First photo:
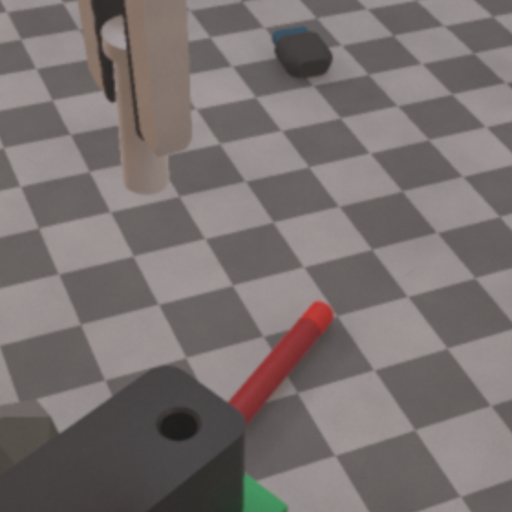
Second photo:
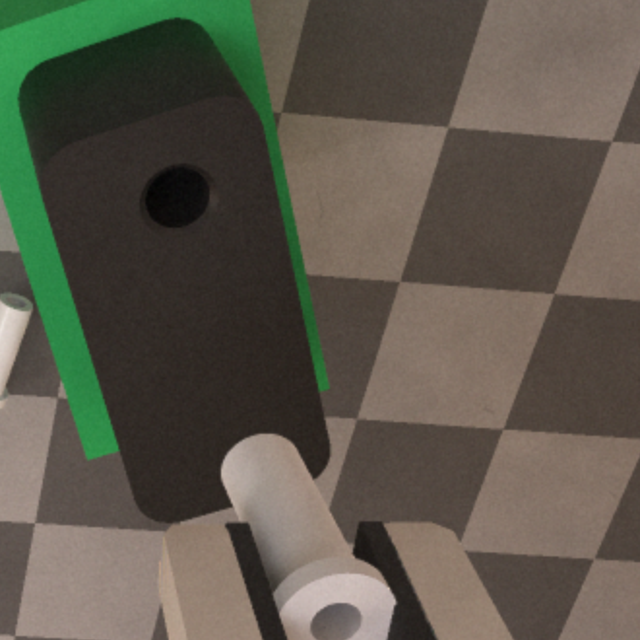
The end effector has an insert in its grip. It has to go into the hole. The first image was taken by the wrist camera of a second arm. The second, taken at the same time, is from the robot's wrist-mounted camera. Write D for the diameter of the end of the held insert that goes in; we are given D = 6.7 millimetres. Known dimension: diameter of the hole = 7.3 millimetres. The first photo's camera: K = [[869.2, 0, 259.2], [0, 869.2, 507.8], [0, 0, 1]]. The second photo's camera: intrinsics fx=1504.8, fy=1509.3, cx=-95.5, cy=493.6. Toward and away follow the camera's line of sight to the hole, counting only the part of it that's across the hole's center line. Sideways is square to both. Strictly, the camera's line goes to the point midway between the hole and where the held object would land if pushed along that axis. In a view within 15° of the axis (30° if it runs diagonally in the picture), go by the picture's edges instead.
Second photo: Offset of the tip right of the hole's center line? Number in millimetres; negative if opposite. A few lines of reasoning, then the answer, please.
Tip at (260, 467), hole at (178, 201)
Gap along the axis ≈ 51.9 mm
Pushed straight in, it lands at (157, 213)
Its miss has a component of 24.6 px left
Scale that way ≈ 9.12 px/mm
Offset = 24.6 / 9.12 = 2.7 mm
=> -2.7

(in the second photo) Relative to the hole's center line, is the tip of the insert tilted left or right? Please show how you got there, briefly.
Tip at (260, 467)
20 mm back along its center line: (331, 613)
If it were straight, that would be at (321, 617)
The difference has a component of 11.0 px right
At about 13.97 px/mm, that's 11.0 / 13.97 = 0.8 mm
Its back end leans asin(0.8 / 20) = 2° that way, so its tip points left
=> Left
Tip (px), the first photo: (145, 180)
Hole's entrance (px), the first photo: (178, 423)
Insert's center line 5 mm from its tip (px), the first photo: (144, 149)
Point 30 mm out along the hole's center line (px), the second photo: (234, 328)
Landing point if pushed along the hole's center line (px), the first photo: (166, 418)

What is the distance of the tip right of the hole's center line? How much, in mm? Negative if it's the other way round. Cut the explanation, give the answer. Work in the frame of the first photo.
-2.2

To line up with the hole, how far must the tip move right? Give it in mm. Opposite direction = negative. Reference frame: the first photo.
2.2
